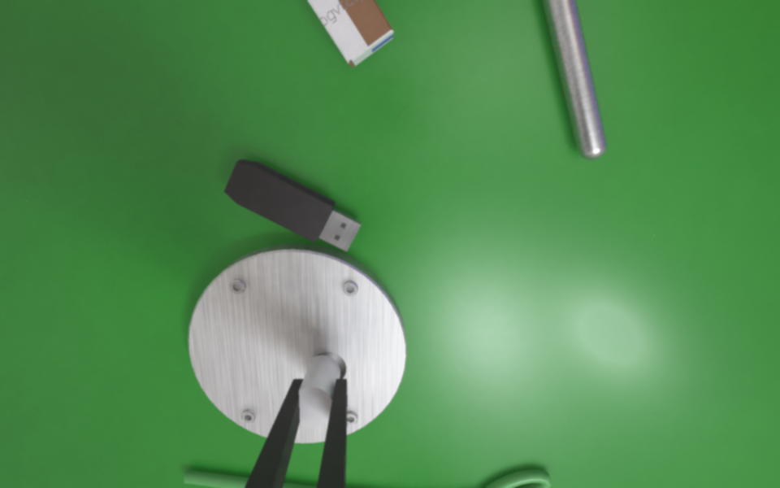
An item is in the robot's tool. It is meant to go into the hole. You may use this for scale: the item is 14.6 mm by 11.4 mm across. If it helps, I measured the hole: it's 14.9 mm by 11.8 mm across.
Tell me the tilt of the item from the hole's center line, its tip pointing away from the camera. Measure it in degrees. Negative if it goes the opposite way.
9

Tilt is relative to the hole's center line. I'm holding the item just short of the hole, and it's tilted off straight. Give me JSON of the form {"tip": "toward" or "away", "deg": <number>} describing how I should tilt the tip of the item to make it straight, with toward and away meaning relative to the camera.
{"tip": "toward", "deg": 9}

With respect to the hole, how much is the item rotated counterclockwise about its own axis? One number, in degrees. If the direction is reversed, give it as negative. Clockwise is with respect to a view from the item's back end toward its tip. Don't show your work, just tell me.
1

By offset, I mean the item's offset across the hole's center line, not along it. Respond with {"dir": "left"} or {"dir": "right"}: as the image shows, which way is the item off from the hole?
{"dir": "left"}

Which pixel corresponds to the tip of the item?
(322, 372)

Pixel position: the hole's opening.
(327, 368)

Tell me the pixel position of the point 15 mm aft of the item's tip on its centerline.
(316, 390)

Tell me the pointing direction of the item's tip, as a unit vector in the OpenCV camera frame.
[-0.01, -0.15, 0.99]

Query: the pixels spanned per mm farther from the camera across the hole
2.1

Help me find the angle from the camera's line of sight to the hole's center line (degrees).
34

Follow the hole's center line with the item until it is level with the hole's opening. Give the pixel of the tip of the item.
(322, 369)

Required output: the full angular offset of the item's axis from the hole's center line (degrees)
9
